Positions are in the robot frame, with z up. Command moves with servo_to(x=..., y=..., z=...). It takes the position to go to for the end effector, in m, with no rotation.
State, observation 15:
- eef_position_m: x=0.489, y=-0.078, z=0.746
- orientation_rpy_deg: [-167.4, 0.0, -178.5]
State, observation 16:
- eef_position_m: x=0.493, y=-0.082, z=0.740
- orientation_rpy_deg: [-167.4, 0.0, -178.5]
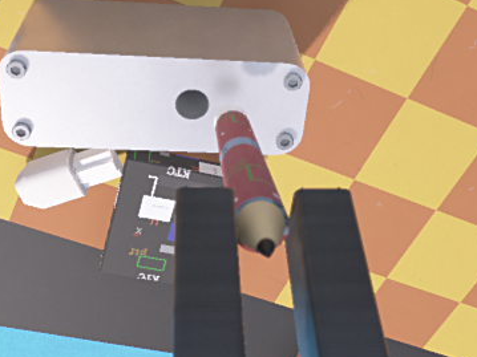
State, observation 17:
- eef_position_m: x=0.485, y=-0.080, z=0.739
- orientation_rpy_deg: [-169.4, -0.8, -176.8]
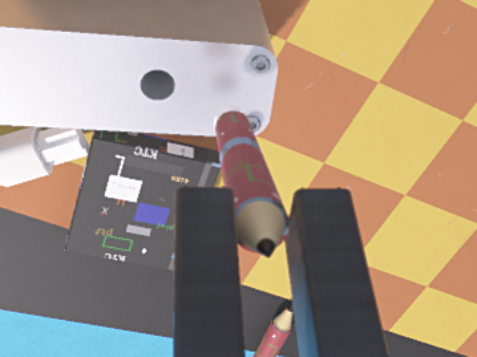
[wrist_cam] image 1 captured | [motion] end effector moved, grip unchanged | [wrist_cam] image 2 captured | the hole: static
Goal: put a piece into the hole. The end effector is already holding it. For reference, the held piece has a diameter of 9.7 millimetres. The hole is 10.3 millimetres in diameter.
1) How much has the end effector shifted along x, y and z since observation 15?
x=-0.004, y=-0.002, z=-0.007

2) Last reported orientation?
[-169.4, -0.8, -176.8]

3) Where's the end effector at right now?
x=0.485, y=-0.080, z=0.739
